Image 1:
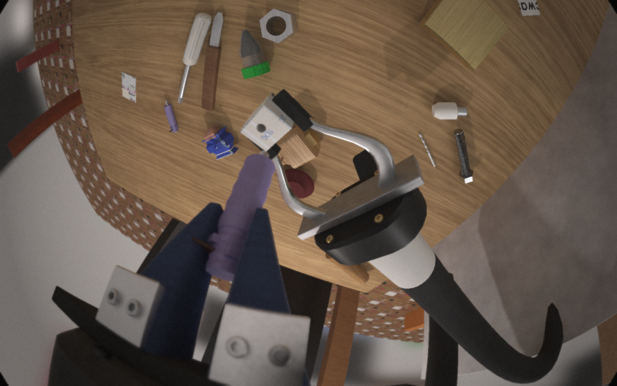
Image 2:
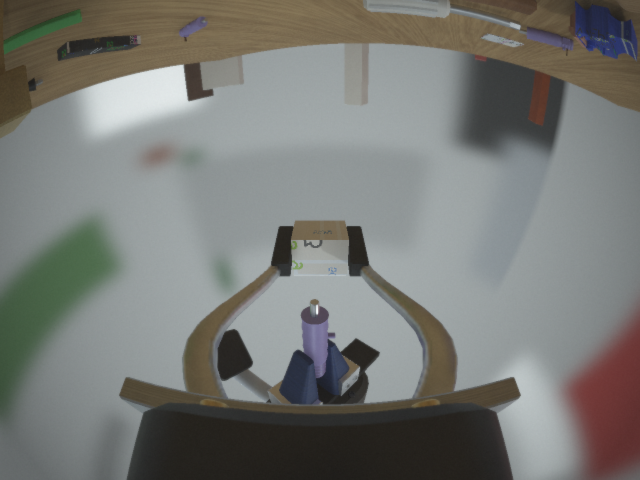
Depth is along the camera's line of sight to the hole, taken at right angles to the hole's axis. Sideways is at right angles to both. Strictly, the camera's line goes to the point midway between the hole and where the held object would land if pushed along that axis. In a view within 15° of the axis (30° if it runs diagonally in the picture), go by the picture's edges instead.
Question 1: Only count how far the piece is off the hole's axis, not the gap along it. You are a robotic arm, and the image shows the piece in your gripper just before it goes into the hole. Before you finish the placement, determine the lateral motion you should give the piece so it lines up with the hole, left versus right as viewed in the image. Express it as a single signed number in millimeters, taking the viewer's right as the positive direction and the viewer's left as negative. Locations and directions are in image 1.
-6.3 mm
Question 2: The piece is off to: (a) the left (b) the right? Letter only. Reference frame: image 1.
b
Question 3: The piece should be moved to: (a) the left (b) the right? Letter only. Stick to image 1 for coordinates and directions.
a
